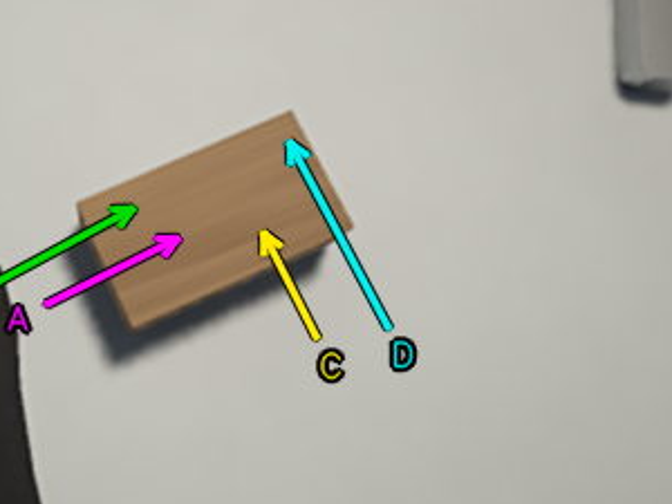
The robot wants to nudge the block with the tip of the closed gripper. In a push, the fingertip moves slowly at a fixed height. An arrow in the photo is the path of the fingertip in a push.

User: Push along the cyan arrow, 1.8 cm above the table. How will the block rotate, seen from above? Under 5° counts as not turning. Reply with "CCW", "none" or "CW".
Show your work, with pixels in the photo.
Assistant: The push goes from [388, 327] to [290, 143].
In the photo, it goes mostly up.
The center of mass is at [208, 225]. Projected to the push's height, it's at [211, 220].
The push's line passes right of the center of mass.
Pushing up, right of the center of mass, turns it counterclockwise.
Answer: CCW
